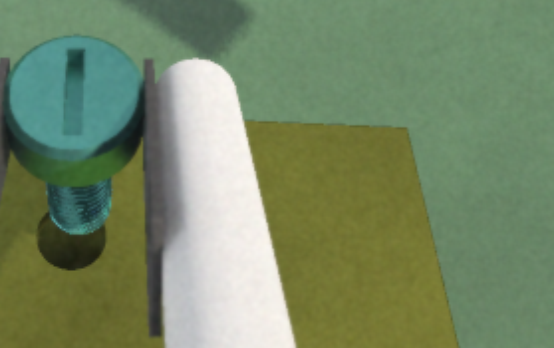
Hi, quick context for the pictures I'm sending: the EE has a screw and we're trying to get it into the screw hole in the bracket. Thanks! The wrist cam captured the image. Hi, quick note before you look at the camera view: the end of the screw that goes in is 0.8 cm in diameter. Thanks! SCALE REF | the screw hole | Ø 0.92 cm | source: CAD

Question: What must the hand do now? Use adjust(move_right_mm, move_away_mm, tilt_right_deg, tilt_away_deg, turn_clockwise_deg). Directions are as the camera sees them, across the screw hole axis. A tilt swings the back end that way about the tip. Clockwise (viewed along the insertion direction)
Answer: adjust(-0.6, 0.3, 5, 3, 0)
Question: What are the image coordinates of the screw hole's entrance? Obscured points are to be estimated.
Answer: (71, 235)
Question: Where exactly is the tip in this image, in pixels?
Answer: (80, 205)
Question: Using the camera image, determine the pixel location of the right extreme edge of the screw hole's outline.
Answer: (106, 239)
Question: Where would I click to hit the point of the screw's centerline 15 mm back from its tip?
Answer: (77, 146)
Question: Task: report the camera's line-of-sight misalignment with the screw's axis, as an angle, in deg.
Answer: 25.5
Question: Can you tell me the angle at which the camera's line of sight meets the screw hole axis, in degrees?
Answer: 26.3
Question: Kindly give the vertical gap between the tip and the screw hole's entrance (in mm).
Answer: 8.8
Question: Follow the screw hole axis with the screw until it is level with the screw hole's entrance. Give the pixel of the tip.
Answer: (75, 238)
